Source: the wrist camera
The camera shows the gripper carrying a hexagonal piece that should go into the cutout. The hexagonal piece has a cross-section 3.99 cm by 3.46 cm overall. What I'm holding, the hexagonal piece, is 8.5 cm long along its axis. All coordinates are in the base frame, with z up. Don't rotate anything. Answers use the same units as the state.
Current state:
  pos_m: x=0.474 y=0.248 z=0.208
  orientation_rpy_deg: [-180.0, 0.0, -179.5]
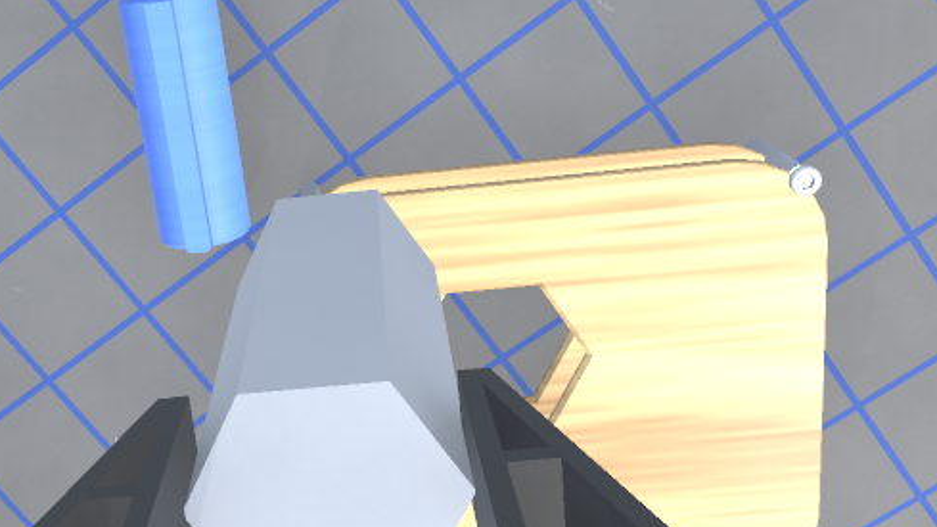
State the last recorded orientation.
[-180.0, 0.0, -179.5]
